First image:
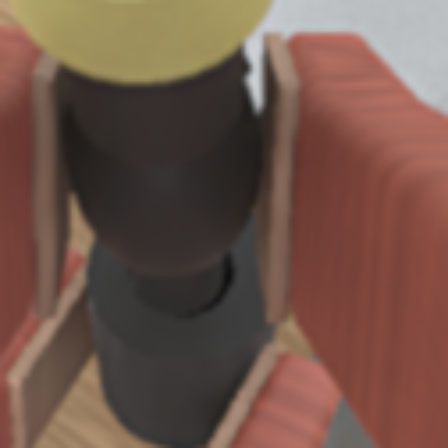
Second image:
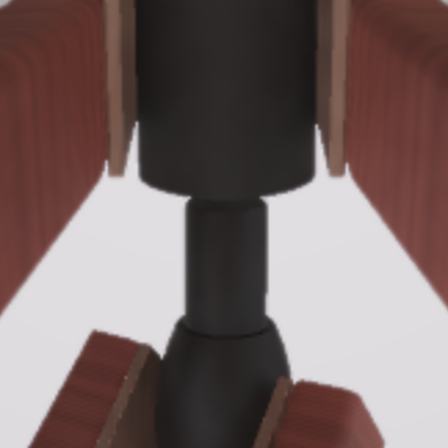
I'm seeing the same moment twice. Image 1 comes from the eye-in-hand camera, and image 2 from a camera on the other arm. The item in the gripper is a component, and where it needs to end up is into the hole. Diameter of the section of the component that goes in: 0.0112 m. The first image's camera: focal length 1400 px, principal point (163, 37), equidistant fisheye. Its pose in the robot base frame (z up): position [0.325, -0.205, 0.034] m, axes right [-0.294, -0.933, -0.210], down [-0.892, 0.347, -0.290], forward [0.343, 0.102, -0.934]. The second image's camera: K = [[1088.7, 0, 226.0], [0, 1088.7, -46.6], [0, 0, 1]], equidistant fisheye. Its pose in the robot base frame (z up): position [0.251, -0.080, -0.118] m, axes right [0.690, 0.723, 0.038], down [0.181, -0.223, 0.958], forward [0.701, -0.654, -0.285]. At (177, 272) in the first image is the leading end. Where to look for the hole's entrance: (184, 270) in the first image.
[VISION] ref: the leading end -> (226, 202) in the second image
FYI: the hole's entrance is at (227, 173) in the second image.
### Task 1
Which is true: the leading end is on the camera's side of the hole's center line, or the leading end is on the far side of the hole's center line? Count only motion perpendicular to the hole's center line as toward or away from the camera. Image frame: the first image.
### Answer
camera's side
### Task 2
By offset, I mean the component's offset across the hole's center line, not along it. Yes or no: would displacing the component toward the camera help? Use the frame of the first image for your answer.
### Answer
No
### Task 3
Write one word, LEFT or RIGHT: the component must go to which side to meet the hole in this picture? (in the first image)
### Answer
RIGHT
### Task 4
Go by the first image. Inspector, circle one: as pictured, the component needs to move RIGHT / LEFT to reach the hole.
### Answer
Right
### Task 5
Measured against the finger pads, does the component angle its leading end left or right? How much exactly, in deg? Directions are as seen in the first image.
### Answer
3° right
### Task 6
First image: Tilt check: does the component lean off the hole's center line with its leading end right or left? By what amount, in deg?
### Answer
2° right
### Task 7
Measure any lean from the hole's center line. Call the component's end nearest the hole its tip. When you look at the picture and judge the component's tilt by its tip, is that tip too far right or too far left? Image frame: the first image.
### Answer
The tip is too far right.
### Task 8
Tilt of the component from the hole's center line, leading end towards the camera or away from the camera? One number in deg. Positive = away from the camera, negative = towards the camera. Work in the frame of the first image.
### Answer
+6
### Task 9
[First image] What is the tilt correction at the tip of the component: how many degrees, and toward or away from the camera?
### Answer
6° toward the camera
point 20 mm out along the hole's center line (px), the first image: (185, 188)
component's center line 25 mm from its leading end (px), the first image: (167, 185)
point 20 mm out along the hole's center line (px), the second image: (227, 309)
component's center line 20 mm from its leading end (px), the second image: (225, 343)
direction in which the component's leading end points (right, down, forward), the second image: [0.01, -1.00, 0.02]
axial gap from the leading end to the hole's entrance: 3.4 mm
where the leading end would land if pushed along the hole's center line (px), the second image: (226, 177)
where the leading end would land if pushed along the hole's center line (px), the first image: (177, 284)
